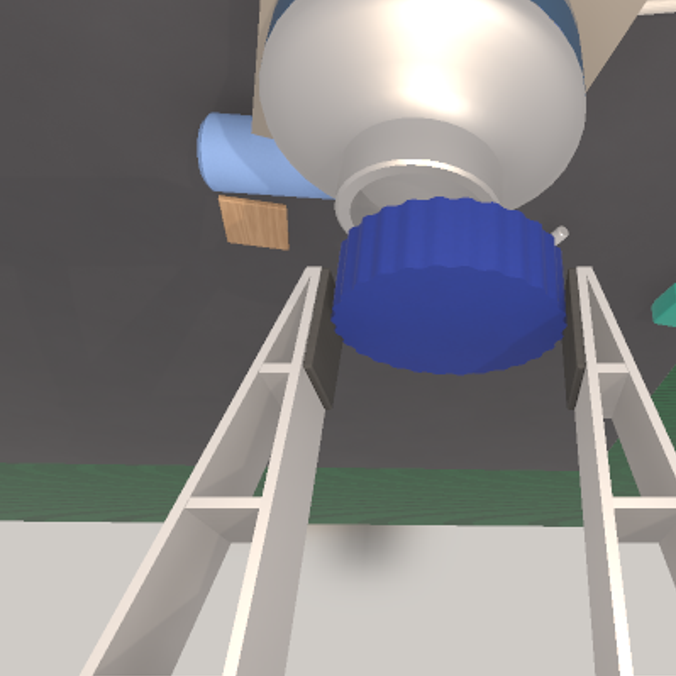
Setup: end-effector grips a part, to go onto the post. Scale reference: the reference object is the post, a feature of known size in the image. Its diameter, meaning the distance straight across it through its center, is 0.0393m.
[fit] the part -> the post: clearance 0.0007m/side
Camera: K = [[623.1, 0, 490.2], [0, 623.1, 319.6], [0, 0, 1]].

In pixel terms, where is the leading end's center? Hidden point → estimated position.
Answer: (452, 267)
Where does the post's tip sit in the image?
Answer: (419, 219)
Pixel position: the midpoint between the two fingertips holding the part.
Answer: (451, 293)
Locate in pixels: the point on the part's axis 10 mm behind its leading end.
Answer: (450, 310)
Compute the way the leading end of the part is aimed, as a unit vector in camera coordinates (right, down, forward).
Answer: [0.00, -0.88, 0.47]
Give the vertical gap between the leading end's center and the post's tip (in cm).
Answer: 2.06 cm
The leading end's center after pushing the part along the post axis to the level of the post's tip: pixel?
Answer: (454, 188)
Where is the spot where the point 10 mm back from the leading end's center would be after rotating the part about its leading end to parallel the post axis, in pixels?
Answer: (450, 310)
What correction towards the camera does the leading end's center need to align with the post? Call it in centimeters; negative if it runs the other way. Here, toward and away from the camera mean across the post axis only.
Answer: -1.21
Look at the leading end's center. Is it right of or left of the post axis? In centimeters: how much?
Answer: right, 0.76 cm
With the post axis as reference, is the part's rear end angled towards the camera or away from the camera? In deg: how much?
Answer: towards, 0.2°
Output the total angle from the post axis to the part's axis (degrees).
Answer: 0.3°
